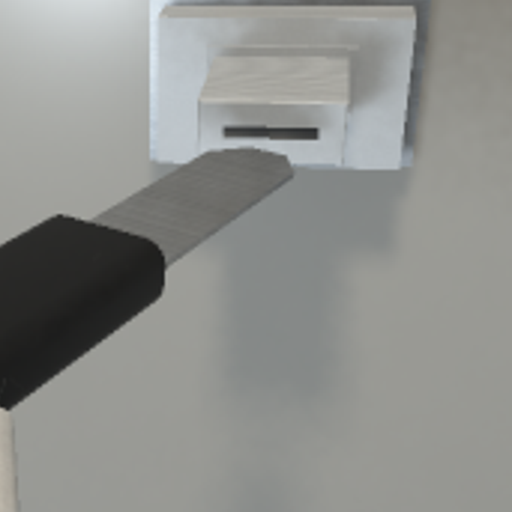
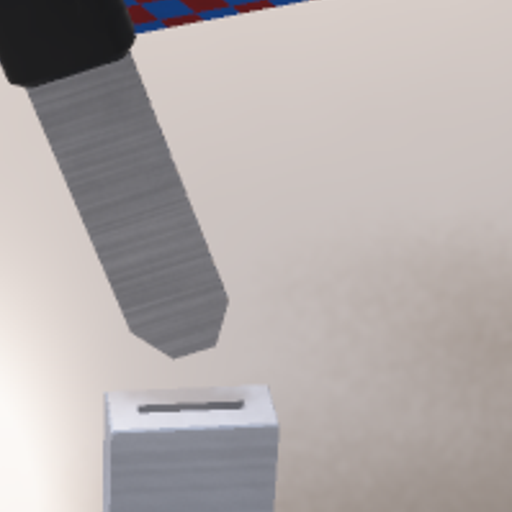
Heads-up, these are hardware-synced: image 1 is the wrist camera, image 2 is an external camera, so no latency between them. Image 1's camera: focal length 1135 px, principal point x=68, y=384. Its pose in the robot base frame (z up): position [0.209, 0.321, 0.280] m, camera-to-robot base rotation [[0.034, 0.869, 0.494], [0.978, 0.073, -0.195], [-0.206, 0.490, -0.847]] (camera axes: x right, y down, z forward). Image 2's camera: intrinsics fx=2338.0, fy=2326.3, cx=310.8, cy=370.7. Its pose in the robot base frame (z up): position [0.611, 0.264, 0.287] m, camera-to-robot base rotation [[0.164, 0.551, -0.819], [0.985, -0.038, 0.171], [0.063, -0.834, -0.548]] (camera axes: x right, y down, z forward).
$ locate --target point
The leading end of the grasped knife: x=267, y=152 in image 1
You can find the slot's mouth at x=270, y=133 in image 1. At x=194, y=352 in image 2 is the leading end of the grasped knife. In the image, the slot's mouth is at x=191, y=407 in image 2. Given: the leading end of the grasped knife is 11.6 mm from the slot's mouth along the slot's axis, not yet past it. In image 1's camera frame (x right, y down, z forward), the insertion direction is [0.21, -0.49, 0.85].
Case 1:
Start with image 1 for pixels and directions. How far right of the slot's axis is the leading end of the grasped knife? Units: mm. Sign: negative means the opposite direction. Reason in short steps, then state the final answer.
Tip at x=267, y=152, slot at x=270, y=133
Gap along the axis ≈ 11.6 mm
Pushed straight in, it lands at x=270, y=134
Its miss has a component of 0.6 px right
Scale that way ≈ 5.11 px/mm
Offset = 0.6 / 5.11 = 0.1 mm
=> 0.1
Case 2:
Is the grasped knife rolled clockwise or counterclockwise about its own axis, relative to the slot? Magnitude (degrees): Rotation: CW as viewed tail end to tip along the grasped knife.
4° clockwise
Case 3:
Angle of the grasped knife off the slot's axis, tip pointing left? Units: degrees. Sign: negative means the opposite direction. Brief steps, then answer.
Tip at x=267, y=152
50 mm back along its center line: x=136, y=237
If it were straight, that would be at x=248, y=256
The difference has a component of 115.3 px left
At about 6.5 px/mm, that's 115.3 / 6.5 = 17.7 mm
Its tail end leans asin(17.7 / 50) = 21° that way, so its tip points right
=> -21
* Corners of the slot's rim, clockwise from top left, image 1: x=223, y=126, x=319, y=128, x=318, y=140, x=222, y=137
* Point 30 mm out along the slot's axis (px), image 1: x=261, y=184
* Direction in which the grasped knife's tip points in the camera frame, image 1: [0.54, -0.42, 0.73]
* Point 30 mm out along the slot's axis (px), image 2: x=197, y=259
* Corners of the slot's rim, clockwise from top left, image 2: x=137, y=405, x=243, y=401, x=245, y=408, x=138, y=413
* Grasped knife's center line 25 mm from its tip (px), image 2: x=145, y=234
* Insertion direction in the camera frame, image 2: [-0.06, 0.83, 0.55]
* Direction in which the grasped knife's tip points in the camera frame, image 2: [0.29, 0.78, 0.56]
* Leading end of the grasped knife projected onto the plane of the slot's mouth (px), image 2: x=192, y=407
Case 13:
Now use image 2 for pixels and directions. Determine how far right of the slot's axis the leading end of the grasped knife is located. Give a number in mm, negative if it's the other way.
0.1
